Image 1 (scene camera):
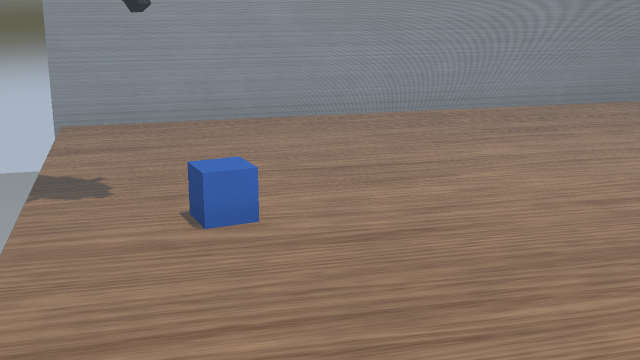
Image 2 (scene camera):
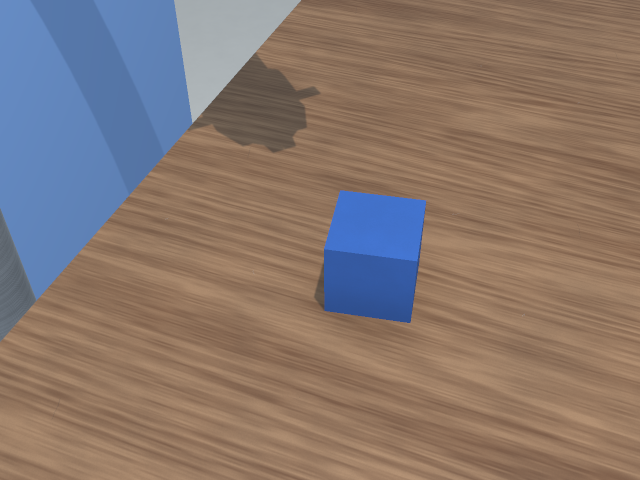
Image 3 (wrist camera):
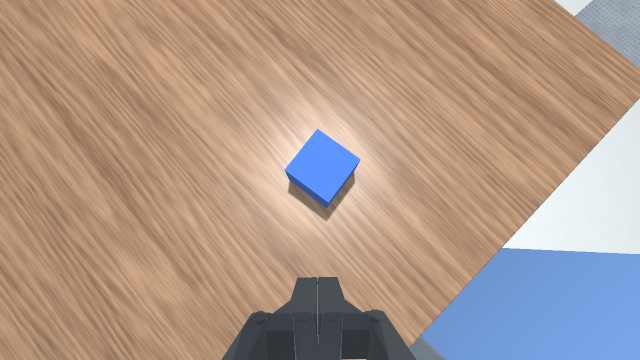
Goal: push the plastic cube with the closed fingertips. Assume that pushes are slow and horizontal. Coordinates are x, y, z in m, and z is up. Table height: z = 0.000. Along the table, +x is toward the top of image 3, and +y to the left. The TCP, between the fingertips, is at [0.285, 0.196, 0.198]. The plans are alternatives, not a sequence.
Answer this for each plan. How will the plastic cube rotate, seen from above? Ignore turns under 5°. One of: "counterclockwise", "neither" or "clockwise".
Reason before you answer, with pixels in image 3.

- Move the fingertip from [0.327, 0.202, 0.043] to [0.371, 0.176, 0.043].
Center of mass: [322, 170]
Path: [310, 217] to [337, 174]
Looking along the push, its line passes 0.017 m right of the center of mass.
Pushing on the right turns it counterclockwise.
Answer: counterclockwise

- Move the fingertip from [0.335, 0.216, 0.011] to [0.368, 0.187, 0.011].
Center of mass: [322, 170]
Path: [299, 212] to [325, 182]
Looking along the push, its line passes 0.009 m right of the center of mass.
Pushing on the right turns it counterclockwise.
Answer: counterclockwise
